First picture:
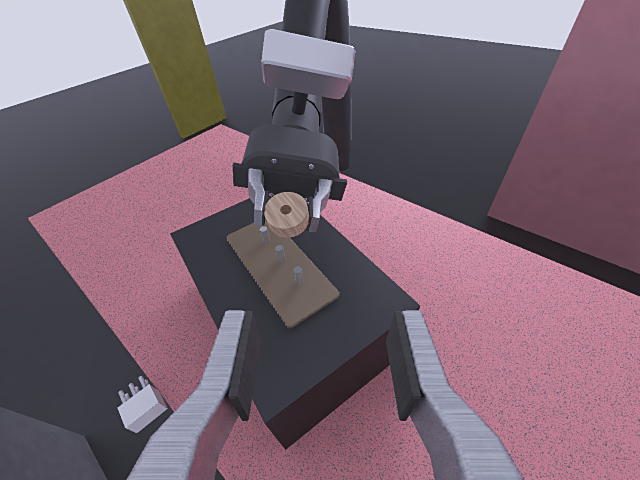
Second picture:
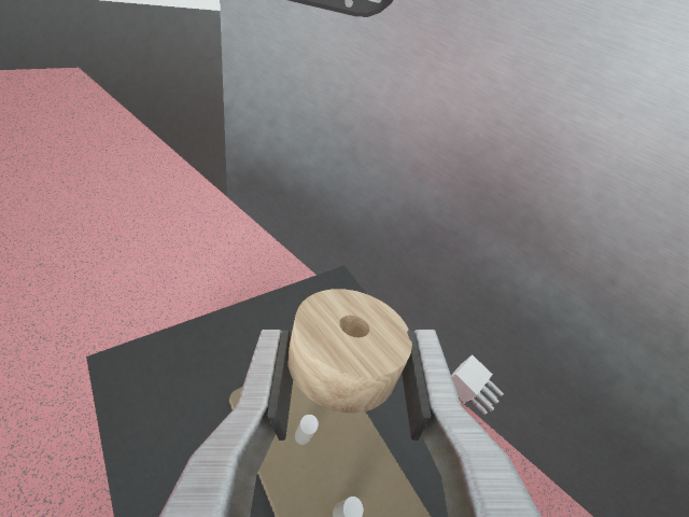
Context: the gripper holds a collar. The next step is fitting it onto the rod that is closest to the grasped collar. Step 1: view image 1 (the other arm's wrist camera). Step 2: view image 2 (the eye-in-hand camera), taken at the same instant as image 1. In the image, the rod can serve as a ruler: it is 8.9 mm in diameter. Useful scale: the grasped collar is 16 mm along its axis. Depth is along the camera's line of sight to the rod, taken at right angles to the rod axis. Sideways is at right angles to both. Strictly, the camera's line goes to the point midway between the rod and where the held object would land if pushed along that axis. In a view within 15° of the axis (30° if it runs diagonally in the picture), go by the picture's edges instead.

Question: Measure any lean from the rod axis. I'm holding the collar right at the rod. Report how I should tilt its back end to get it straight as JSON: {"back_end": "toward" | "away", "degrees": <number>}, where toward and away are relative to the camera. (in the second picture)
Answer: {"back_end": "toward", "degrees": 14}
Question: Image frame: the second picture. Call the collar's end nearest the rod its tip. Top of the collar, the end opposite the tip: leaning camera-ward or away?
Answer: Away
